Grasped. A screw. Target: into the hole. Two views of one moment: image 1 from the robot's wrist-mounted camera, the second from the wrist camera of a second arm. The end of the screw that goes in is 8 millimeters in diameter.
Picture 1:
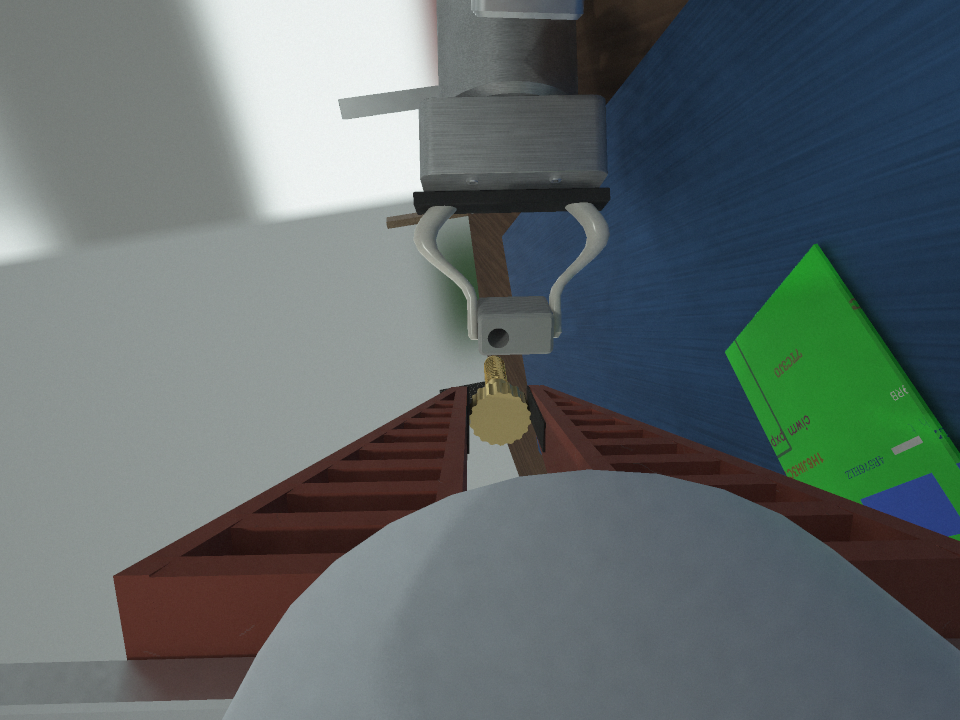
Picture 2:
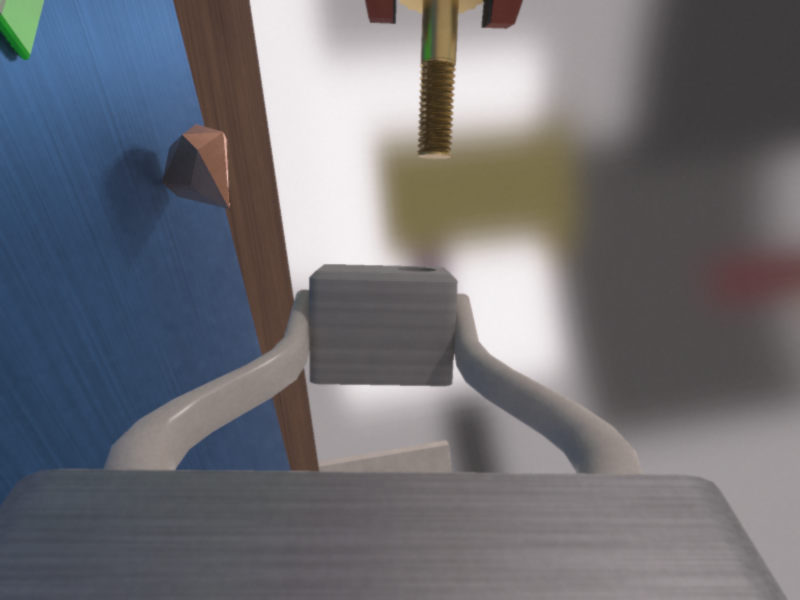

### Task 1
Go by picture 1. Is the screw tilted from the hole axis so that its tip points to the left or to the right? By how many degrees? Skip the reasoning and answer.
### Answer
0°
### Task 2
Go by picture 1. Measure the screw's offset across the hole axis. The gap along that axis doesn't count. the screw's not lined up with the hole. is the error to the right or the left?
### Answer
to the left
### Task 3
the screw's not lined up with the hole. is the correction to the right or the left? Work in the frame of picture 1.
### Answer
to the right
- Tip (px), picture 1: [494, 364]
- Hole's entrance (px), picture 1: [498, 338]
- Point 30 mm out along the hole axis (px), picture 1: [502, 369]
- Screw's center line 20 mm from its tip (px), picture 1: [496, 389]
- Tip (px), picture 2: [434, 156]
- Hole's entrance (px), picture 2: [416, 269]
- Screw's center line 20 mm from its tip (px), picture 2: [438, 60]
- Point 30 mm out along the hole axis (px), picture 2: [421, 134]
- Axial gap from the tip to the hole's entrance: 25.4 mm
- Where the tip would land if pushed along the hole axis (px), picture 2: [429, 269]
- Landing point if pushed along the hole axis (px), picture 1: [491, 338]
